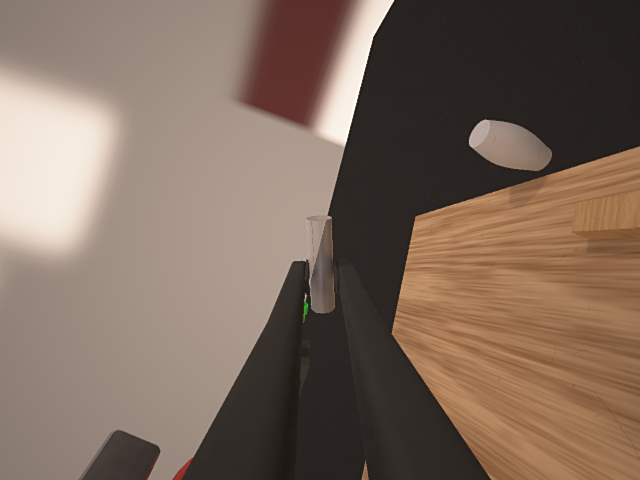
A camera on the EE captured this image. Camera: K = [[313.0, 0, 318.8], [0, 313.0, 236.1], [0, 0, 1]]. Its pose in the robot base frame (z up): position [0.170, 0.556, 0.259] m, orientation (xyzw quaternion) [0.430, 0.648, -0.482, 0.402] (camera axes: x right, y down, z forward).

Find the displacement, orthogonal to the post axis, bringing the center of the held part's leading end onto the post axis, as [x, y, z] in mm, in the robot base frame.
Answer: [-0.6, -5.5, 7.9]
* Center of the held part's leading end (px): [323, 307]
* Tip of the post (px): [303, 304]
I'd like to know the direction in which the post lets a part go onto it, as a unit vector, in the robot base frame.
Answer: [0.99, -0.15, -0.03]
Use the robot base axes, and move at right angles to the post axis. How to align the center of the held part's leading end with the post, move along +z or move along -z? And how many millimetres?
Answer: +z, 7.9 mm
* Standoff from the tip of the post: 3.1 mm
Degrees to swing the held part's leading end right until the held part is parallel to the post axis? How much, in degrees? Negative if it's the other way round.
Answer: -20
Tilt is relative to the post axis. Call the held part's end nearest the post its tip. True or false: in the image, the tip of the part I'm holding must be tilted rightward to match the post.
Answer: False
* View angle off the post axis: 62 degrees
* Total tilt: 20 degrees
